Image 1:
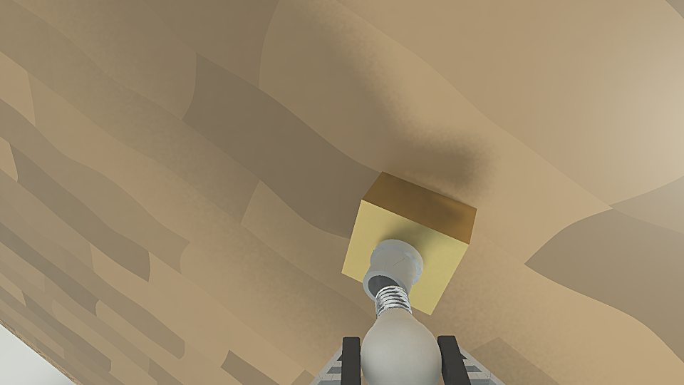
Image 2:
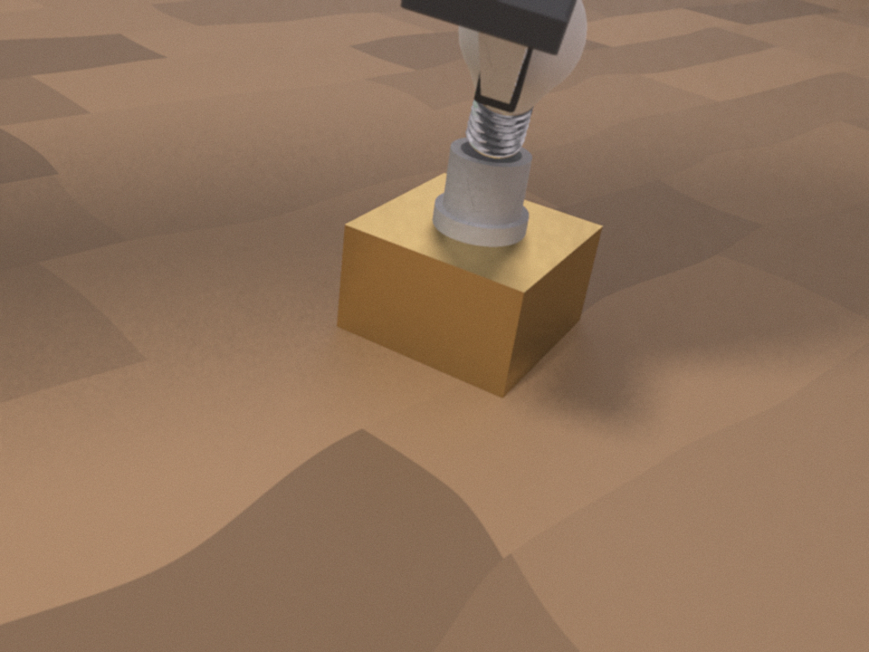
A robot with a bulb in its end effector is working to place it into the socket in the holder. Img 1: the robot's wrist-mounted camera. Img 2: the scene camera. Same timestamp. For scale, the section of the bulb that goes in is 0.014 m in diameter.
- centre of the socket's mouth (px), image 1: [384, 289]
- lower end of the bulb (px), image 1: [391, 298]
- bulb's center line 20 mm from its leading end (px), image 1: [397, 335]
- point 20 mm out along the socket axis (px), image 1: [368, 325]
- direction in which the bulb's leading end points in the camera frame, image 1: [0.04, -0.38, 0.92]
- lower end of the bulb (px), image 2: [494, 139]
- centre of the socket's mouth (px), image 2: [491, 151]
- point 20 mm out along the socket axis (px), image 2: [504, 69]
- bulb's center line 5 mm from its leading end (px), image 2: [498, 123]
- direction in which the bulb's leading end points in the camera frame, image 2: [-0.14, 0.58, 0.81]
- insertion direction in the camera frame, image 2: [-0.12, 0.85, 0.51]
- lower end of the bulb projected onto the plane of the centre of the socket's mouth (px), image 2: [491, 158]
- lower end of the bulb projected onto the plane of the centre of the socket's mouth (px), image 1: [395, 290]
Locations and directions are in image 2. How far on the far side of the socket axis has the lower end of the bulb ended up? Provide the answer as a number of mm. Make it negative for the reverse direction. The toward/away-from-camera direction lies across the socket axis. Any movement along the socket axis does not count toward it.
-5
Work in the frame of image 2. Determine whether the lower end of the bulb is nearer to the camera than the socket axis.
yes
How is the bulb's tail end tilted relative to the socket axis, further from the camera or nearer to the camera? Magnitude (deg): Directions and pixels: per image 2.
nearer, 23.0 degrees
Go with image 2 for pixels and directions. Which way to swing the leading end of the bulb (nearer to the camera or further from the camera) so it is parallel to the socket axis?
nearer
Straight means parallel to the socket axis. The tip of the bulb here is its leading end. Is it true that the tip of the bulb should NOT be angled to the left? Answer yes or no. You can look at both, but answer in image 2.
yes
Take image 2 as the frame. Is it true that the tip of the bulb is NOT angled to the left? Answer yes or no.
no
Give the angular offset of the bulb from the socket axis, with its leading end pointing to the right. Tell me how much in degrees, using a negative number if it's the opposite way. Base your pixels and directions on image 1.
-18.9
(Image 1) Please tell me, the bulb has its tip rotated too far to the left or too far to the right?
Too far to the left.
